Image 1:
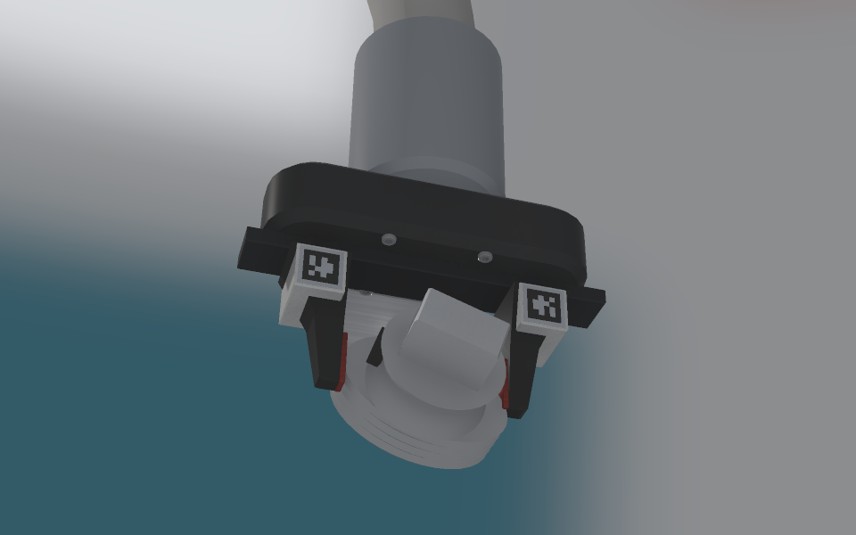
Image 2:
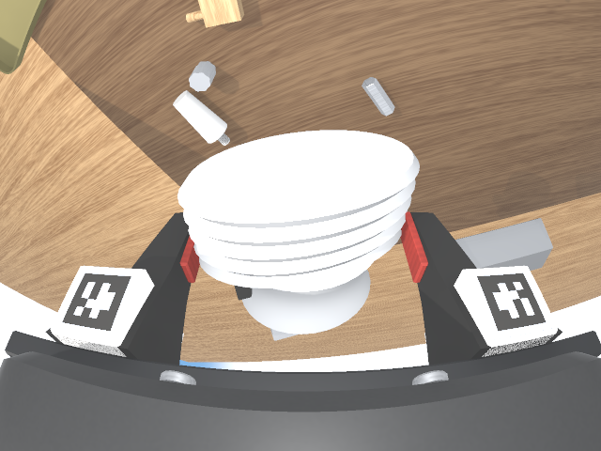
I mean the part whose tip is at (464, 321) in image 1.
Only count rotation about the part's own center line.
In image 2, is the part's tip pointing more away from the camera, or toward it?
Away
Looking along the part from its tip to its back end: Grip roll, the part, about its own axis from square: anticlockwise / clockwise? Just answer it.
Clockwise
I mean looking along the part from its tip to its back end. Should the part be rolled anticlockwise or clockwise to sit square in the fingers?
Anticlockwise
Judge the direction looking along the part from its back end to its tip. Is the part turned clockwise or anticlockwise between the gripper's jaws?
Anticlockwise
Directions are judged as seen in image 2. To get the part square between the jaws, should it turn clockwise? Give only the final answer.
Yes
